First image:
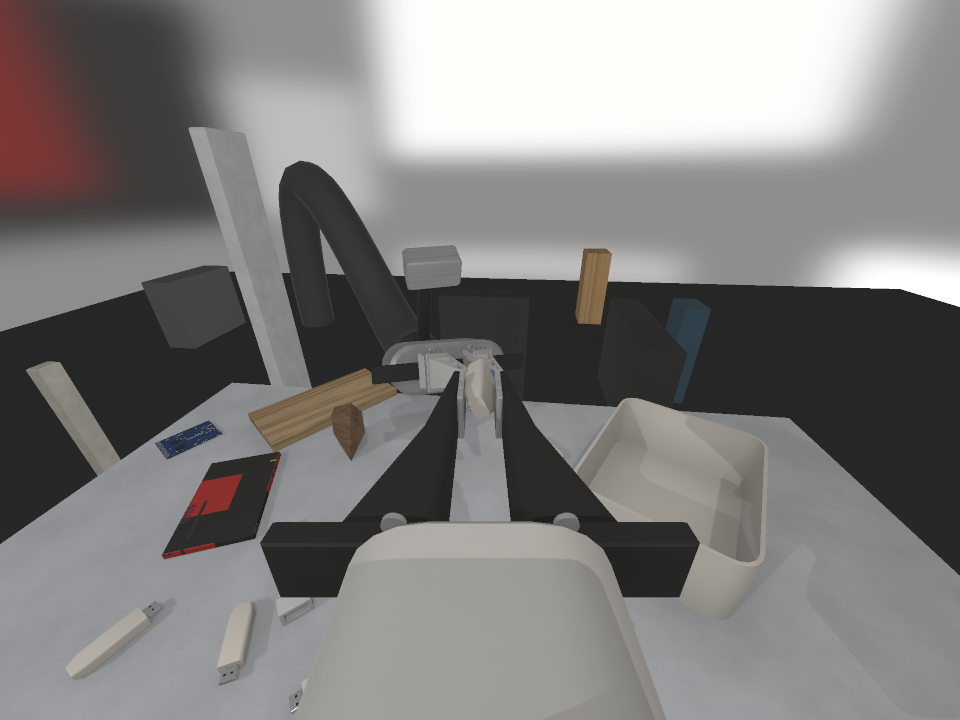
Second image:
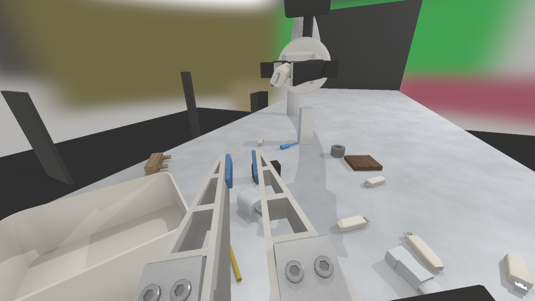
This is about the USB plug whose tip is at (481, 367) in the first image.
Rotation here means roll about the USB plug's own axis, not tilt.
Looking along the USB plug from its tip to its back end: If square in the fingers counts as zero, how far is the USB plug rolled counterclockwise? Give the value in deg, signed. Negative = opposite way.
-26
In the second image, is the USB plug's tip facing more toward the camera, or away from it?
toward
